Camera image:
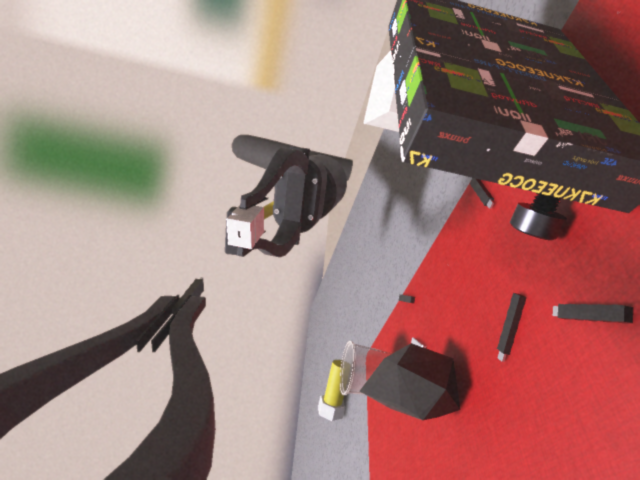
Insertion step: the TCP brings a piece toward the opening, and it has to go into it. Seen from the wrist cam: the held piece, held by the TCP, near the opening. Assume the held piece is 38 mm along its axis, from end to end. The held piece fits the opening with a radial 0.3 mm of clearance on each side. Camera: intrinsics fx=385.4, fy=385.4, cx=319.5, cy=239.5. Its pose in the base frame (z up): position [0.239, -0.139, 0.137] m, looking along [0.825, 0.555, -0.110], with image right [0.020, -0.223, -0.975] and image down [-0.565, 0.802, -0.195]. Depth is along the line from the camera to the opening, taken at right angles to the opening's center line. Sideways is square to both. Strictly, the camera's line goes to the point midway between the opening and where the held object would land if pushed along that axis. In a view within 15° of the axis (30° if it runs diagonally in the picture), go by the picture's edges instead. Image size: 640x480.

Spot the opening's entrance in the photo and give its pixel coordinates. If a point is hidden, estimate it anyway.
x=239, y=234

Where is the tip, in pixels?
x=202, y=281

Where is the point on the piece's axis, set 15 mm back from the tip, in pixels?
x=193, y=293

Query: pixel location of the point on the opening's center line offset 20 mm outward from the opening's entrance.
x=224, y=251

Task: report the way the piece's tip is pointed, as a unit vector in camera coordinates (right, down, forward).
[0.00, -0.29, 0.96]

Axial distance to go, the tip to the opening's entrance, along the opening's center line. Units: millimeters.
44.1 mm

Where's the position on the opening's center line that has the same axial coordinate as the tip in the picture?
x=204, y=276

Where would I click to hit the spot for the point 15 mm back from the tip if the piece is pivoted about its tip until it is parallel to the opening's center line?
x=187, y=299

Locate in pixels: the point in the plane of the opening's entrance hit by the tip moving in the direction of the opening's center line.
x=237, y=238

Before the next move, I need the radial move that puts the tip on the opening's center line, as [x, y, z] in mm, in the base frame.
[-0.2, -3.8, -0.8]

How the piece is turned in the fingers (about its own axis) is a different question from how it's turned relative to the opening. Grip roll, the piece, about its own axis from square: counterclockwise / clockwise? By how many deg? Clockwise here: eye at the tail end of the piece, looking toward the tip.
Hard to tell from this view: probably between 10 deg clockwise and 32 deg counterclockwise. I'd look again from closer, or from another side.

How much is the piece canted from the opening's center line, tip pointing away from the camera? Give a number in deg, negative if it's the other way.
20

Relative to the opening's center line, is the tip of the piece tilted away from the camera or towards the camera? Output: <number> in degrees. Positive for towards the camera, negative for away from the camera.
-20

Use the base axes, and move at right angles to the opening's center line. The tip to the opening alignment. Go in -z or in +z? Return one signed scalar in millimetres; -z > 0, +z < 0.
0.8

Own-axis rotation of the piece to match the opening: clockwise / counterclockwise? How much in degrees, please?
Can't tell exactly from this view: probably between 35 deg clockwise and 7 deg counterclockwise. A closer look or another angle would help.

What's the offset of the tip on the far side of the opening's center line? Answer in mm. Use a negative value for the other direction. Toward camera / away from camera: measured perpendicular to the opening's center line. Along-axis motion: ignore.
3.8

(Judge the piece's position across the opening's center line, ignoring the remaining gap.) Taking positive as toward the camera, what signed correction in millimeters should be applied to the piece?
+3.8 mm

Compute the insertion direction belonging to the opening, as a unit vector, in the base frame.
[0.97, 0.00, -0.22]

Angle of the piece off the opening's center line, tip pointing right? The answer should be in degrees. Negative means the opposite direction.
-1

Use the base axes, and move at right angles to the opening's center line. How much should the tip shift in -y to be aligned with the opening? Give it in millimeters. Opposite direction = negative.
3.8

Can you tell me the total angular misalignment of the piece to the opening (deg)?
20 deg
